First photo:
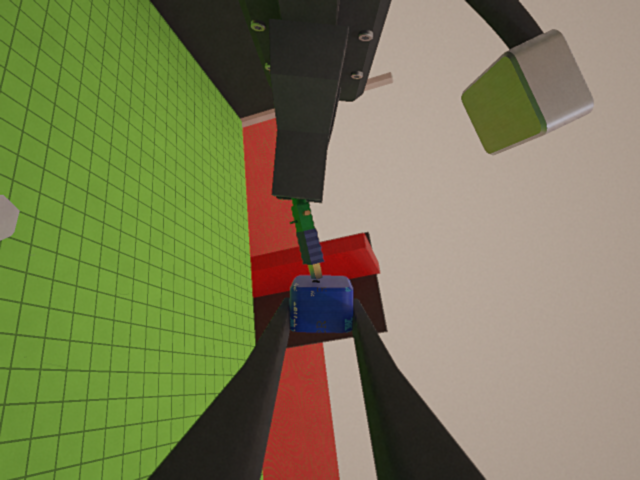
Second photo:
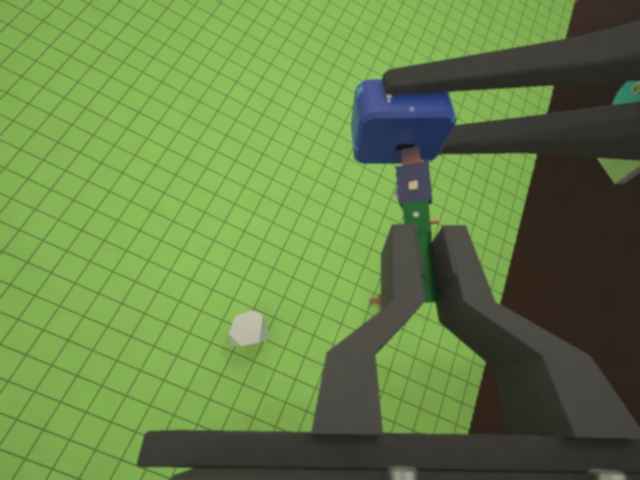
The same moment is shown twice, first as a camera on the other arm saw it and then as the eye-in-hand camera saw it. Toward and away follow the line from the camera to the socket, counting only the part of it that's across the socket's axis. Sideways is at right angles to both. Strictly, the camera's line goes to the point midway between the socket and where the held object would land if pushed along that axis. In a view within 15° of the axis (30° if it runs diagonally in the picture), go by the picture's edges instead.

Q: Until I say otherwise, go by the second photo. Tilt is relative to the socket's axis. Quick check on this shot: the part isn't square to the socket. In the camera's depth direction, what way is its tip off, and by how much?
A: Toward the camera, 13°
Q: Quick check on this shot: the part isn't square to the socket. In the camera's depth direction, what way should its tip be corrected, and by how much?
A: Away from the camera, 13°
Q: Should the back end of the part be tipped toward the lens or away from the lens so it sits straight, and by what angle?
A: Toward the lens, 13°
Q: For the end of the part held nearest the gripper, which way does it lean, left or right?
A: left
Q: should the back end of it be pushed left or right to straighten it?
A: right
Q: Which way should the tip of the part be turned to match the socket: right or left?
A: Left
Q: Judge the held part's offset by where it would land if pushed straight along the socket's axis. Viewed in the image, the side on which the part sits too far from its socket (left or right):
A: Right
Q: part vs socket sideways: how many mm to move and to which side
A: 1.6 mm, left
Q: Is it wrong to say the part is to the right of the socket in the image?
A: No
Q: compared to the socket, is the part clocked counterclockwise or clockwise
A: counterclockwise
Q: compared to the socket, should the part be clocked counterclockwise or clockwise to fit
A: clockwise
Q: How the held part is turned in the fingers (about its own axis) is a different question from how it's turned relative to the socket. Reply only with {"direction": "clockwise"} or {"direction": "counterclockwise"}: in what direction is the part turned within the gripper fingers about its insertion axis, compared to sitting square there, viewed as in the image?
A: {"direction": "counterclockwise"}
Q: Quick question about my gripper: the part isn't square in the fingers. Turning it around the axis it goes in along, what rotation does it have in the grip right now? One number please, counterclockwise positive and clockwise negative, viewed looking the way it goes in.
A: 22°
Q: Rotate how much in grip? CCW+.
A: -22°
